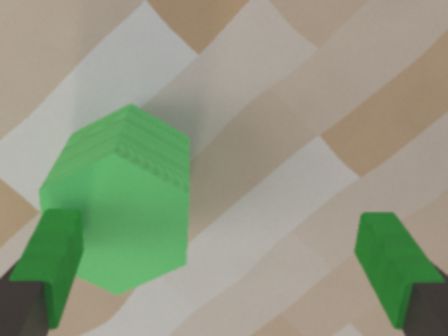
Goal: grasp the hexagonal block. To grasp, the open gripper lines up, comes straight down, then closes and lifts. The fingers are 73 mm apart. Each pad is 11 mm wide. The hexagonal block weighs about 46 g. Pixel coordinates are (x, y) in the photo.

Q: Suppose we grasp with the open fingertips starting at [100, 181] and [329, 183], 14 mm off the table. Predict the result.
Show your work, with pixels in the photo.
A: Way in: a finger hits the hexagonal block at [84, 242].
Answer: A finger hits the hexagonal block on the way in.
